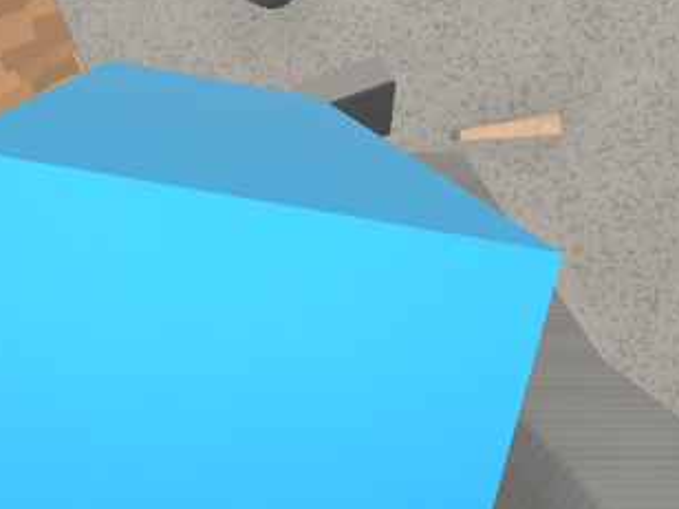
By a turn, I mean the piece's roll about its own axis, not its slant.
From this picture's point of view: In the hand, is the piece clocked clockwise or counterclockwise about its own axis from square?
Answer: Clockwise
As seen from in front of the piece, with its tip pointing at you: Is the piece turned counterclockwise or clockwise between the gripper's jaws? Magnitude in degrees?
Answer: 10.0° counterclockwise
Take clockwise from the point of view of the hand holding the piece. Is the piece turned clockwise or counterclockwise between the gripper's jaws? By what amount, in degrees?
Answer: 10.0° clockwise
